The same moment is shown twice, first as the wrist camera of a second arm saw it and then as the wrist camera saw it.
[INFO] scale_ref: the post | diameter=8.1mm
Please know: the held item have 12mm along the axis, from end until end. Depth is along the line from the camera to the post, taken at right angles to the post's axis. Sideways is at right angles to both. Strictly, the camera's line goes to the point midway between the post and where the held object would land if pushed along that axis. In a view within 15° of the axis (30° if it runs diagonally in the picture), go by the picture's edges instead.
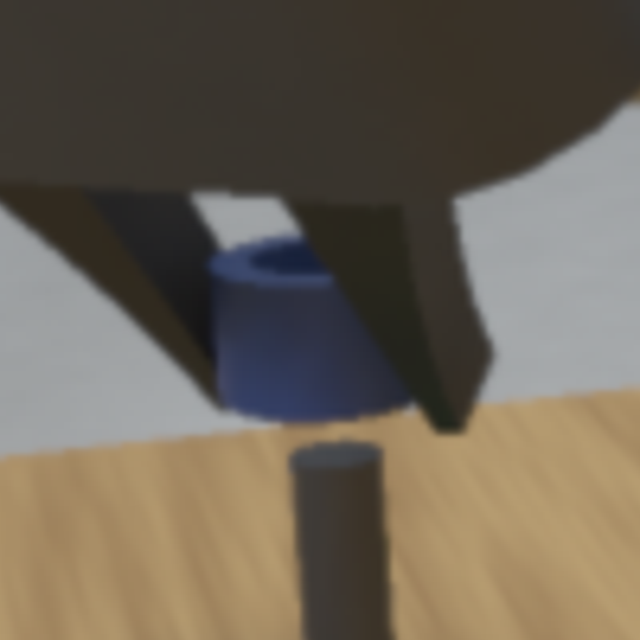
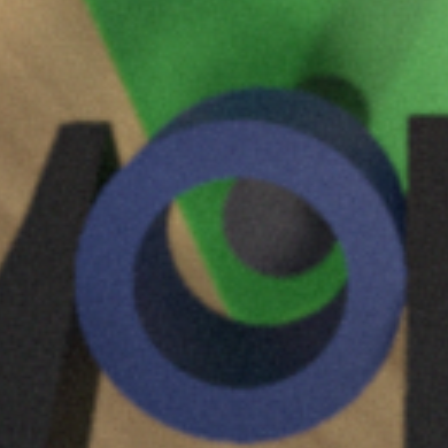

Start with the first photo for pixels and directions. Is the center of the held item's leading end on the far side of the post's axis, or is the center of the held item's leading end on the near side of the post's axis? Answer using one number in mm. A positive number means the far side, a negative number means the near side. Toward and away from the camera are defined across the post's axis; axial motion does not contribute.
1
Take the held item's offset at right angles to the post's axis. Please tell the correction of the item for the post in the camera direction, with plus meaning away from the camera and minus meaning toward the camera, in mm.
-1 mm
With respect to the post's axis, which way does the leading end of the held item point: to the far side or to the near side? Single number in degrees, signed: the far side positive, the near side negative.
0.0
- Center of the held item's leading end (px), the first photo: (329, 393)
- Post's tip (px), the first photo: (335, 453)
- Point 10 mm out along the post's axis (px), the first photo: (327, 340)
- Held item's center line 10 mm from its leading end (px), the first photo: (321, 279)
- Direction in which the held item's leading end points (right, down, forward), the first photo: [0.07, 0.96, 0.28]
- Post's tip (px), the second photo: (281, 219)
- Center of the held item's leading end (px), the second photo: (265, 230)
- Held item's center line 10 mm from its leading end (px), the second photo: (244, 273)
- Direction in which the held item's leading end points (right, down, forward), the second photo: [-0.01, -0.09, 1.00]
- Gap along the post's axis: 5 mm
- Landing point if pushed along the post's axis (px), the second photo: (273, 211)
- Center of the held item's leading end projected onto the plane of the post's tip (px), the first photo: (333, 451)
